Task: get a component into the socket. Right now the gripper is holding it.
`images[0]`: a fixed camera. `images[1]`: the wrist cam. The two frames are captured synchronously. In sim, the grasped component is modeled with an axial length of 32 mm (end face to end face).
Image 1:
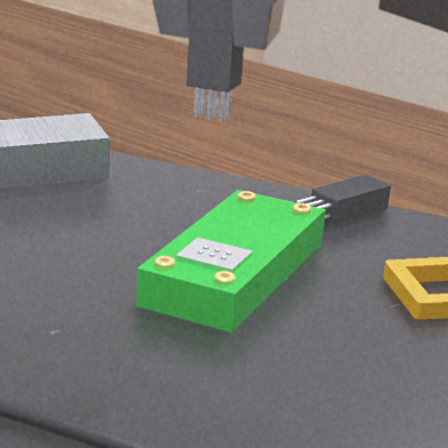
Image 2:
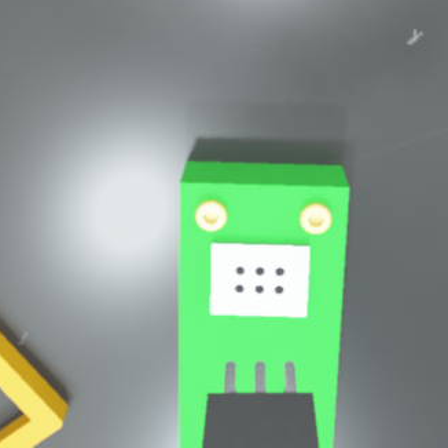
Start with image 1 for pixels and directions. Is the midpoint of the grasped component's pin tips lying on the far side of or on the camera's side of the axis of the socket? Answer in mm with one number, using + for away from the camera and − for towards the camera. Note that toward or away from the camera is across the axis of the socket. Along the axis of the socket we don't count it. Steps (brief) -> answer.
Image 1: tip at [211, 117], socket at [214, 252]
Image 2: tip at [260, 378], socket at [259, 280]
Let g be the gap along the axis, d the offset away from image 1's camera, and s the offset to the right in image 1
s ≈ -3.3 mm
In image 1 it looks 34.1 mm out along the axis: 0.91 g + 0.42 d = 34.1
In image 2 it looks 11.5 mm out along the axis: 0.46 g + 0.82 d + 0.34 s = 11.5
Solving: g = 41.0 mm, d = -7.6 mm
Final answer: -7.6

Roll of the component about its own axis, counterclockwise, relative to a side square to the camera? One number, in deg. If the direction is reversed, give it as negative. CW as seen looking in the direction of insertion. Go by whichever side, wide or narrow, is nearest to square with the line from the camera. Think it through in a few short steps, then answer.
Across its tip, its midline runs from [197, 114] to [226, 119]
Square to the camera, that would run from [196, 116] to [227, 117]
So it's rolled about 23° clockwise
Final answer: -23

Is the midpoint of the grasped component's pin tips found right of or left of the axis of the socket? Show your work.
Tip at [211, 117], socket at [214, 252]
Gap along the axis ≈ 41.2 mm
Pushed straight in, it lands at [201, 264]
Its miss has a component of 12.0 px left
Scale that way ≈ 3.65 px/mm
Offset = 12.0 / 3.65 = 3.3 mm
Final answer: left

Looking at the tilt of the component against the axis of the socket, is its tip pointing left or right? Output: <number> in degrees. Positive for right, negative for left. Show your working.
Tip at [211, 117]
20 mm back along its center line: [216, 37]
If it were straight, that would be at [217, 37]
The difference has a component of 0.3 px left
At about 4.09 px/mm, that's 0.3 / 4.09 = 0.1 mm
Its rear end leans asin(0.1 / 20) = 0° that way
Final answer: 0

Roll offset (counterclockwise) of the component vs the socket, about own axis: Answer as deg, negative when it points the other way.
2
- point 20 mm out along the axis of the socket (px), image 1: [219, 185]
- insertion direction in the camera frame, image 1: [-0.01, 0.84, 0.54]
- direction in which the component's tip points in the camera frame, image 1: [0.00, 0.84, 0.54]
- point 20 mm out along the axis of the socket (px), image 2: [259, 343]
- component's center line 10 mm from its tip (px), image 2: [260, 433]
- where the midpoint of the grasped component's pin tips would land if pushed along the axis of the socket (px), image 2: [260, 236]

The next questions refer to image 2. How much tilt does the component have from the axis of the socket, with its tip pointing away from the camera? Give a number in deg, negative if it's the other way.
0
